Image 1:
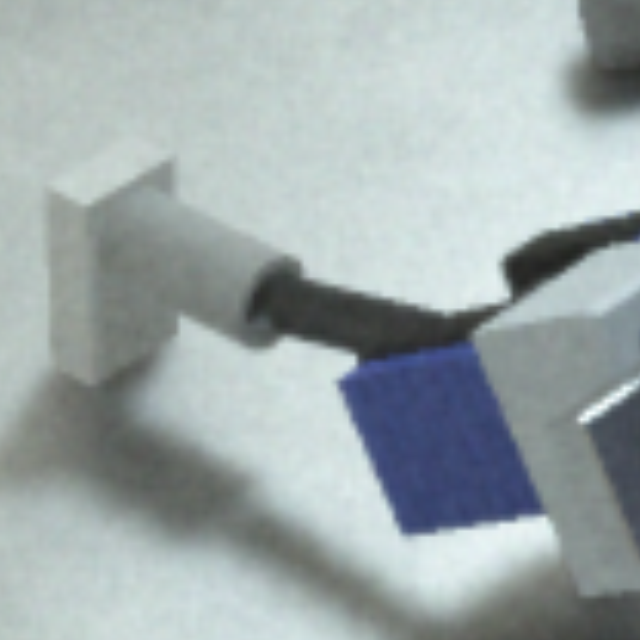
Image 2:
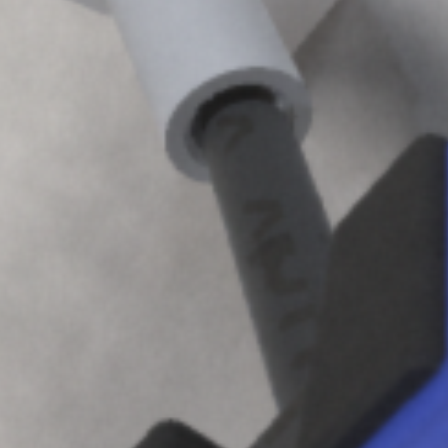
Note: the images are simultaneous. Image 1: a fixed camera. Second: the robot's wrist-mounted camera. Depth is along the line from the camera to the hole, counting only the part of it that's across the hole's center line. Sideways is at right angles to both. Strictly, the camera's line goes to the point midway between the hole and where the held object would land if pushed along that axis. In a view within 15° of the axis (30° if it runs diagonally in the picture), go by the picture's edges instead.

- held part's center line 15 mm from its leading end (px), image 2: x=288, y=259
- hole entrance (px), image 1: x=272, y=303
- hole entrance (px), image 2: x=240, y=128
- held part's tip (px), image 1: x=287, y=305
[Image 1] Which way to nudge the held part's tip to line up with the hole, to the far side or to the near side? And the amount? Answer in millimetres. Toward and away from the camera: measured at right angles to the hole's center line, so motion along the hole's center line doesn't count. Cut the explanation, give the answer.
0.1 mm to the near side
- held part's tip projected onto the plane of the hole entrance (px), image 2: x=240, y=122
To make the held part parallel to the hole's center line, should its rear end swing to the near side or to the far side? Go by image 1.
far side
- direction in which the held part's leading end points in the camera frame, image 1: [-0.81, -0.13, 0.57]
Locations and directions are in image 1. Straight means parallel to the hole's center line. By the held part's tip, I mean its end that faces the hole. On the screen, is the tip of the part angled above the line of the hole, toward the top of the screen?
No
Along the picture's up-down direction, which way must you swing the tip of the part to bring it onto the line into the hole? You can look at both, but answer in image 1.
Upward
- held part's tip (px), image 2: x=248, y=140
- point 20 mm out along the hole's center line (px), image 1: x=393, y=364
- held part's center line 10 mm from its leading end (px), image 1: x=350, y=321
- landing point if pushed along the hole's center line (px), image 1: x=274, y=299
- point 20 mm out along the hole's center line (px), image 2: x=323, y=312
